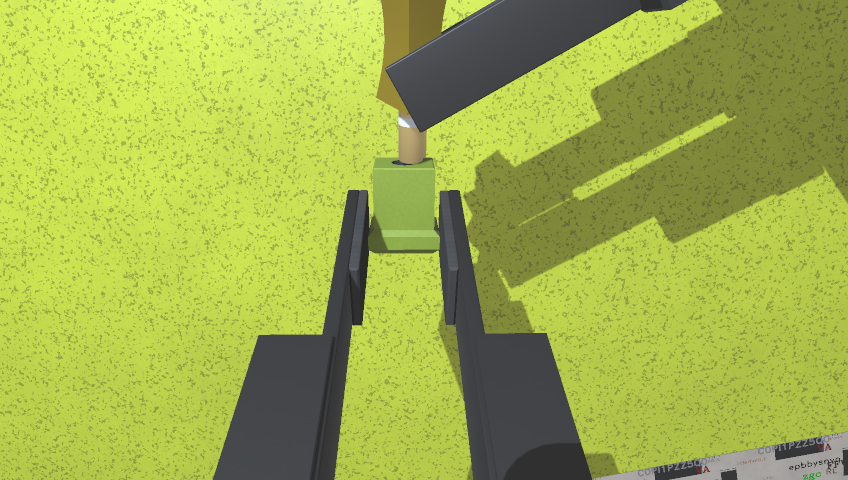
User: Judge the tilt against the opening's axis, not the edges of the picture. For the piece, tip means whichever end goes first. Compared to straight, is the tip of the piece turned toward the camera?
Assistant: No
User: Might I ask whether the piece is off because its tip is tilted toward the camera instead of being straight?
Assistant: No
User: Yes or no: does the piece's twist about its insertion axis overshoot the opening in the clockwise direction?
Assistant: No
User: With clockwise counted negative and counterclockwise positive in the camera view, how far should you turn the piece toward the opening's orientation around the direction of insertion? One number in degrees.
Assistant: -30.1°
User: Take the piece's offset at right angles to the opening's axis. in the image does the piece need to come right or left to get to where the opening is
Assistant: left
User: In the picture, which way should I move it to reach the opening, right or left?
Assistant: left
